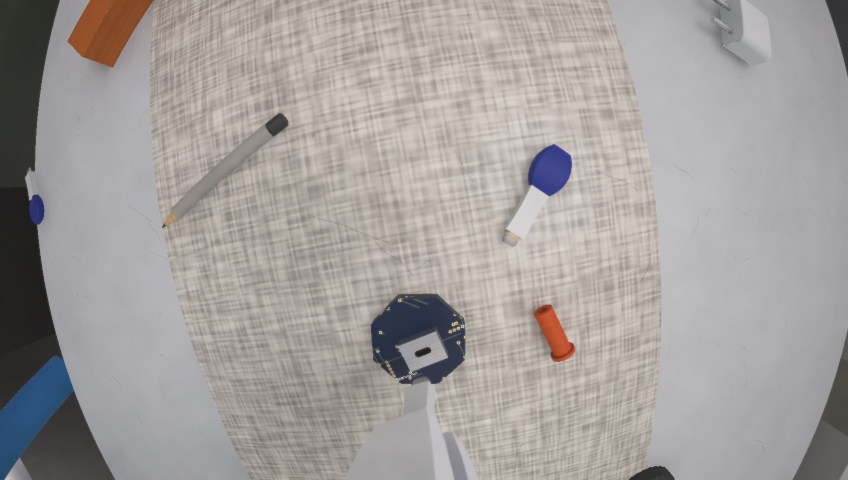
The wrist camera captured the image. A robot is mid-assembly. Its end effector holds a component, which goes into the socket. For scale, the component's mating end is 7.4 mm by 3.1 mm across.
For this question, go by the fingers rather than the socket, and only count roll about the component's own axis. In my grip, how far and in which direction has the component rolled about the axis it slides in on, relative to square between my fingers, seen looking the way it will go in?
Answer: 9° clockwise
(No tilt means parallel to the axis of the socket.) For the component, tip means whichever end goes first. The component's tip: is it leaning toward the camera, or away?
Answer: toward
